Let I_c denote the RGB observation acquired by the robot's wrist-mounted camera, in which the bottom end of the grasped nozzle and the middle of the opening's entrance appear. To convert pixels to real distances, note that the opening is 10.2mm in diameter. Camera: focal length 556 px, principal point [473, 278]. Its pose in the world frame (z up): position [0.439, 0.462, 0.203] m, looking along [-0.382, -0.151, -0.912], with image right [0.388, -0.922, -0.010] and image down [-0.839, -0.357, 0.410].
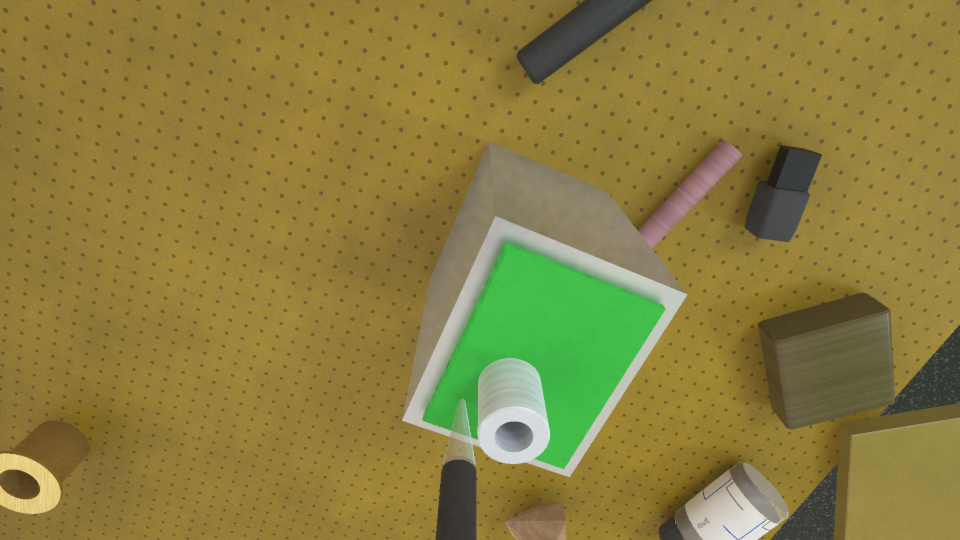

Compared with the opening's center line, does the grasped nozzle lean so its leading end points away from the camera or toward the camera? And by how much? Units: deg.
0°

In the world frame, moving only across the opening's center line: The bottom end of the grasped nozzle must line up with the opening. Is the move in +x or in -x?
-x

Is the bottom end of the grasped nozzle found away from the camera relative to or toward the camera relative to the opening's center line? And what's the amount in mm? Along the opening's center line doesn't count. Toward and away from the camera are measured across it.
Toward, 27.1 mm

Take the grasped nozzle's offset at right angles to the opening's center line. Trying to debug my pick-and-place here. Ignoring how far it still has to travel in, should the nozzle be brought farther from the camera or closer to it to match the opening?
Farther

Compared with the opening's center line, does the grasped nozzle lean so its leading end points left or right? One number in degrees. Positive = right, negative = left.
0

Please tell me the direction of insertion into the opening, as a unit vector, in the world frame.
[0.00, 0.00, -1.00]

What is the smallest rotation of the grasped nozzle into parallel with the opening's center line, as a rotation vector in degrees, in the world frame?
[0, 0, 0]
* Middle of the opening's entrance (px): [513, 437]
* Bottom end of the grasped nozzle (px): [462, 400]
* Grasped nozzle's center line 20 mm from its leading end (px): [459, 470]
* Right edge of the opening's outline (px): [533, 436]
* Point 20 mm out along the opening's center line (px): [518, 495]
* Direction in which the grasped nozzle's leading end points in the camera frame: [0.01, -0.41, 0.91]
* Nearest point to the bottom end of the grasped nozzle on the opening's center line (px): [519, 497]
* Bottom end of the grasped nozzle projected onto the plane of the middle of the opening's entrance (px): [464, 349]
